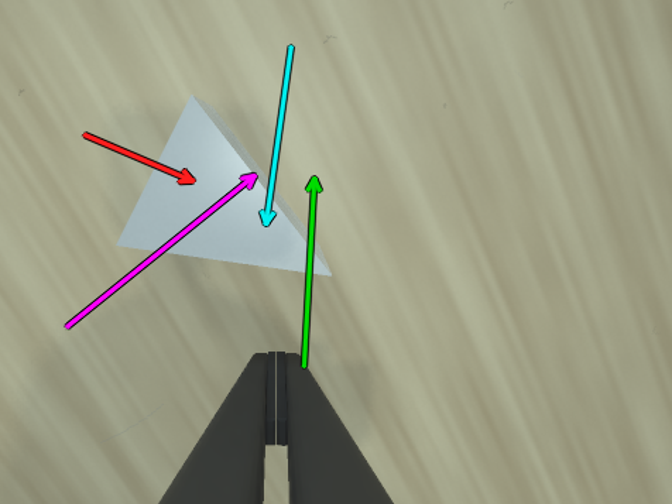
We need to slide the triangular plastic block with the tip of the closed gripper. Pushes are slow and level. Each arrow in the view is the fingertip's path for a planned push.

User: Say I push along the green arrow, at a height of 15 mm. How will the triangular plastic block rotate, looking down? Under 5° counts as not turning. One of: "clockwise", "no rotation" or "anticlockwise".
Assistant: anticlockwise
